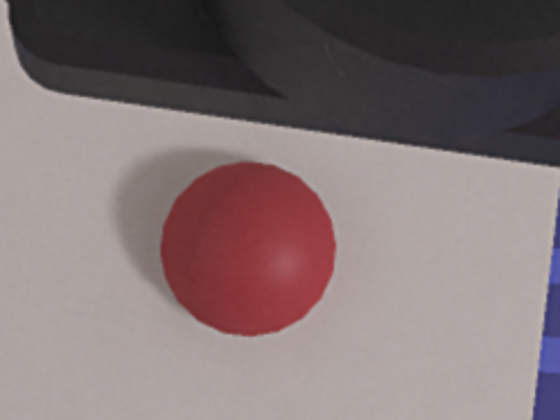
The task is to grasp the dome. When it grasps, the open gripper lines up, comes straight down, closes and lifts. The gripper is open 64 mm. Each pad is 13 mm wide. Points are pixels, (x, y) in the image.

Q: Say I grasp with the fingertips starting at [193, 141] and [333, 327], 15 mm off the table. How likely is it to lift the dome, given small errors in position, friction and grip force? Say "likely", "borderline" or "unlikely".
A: borderline
